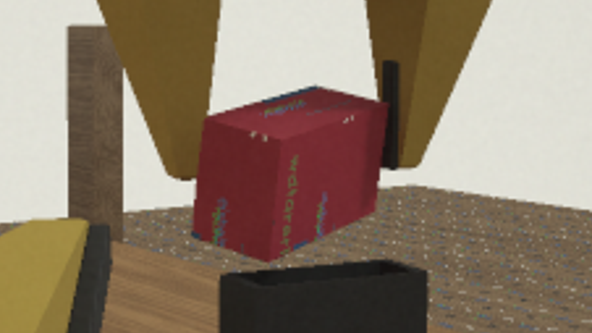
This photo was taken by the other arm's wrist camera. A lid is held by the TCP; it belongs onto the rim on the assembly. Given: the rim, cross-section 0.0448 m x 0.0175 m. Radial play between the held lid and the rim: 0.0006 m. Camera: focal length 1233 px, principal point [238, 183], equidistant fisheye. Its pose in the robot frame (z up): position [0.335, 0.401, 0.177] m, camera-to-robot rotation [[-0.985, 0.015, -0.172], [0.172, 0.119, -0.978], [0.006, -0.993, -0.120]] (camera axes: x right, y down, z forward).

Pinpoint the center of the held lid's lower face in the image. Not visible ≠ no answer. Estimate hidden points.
[287, 224]

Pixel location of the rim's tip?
[325, 272]

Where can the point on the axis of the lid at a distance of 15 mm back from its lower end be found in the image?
[294, 164]

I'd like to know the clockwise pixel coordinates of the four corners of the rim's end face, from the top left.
[219, 273], [387, 258], [428, 271], [254, 288]

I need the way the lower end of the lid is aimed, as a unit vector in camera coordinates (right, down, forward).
[-0.09, 0.94, 0.32]

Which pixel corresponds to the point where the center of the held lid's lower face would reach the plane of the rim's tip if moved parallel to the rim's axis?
[287, 259]

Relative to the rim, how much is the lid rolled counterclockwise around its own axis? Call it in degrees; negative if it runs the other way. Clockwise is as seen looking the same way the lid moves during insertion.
29

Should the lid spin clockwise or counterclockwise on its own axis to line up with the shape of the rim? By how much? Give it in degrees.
clockwise, 29 degrees

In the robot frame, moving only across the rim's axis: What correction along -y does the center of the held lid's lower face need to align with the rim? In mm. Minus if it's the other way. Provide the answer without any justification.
-17.4

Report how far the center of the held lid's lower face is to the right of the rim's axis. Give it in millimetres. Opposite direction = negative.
-8.9

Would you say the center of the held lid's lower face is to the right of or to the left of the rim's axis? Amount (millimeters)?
left, 8.9 mm

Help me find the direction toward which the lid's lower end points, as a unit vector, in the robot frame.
[0.05, -0.21, -0.98]

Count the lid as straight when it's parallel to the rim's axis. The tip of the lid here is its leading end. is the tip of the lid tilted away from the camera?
yes

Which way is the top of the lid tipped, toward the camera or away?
toward

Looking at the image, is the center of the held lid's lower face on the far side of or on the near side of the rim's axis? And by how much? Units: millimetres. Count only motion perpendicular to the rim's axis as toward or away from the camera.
Unclear from this view: probably between 8.0 mm to the far side and 21.0 mm to the far side. A closer look or another angle would help.

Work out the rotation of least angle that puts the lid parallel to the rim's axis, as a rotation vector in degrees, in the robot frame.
[12, 3, 0]

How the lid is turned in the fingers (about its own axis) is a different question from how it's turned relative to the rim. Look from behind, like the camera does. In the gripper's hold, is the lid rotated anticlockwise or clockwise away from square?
It's rotated anticlockwise by 30 degrees.

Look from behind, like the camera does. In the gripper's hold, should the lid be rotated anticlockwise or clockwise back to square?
It should be rotated clockwise by 30 degrees.

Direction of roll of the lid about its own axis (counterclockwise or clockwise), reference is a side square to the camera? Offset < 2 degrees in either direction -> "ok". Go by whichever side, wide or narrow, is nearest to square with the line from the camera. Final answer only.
clockwise
